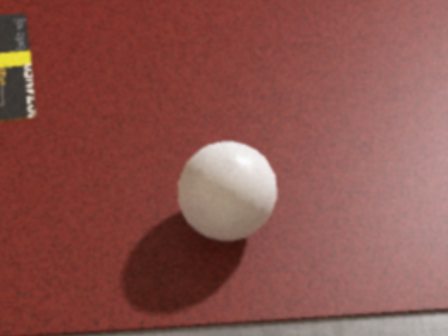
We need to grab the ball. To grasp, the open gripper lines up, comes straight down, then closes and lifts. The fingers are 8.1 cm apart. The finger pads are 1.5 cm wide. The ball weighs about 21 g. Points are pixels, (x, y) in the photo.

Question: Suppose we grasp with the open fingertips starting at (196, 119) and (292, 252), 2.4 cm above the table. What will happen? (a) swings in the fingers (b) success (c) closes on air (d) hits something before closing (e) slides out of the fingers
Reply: b
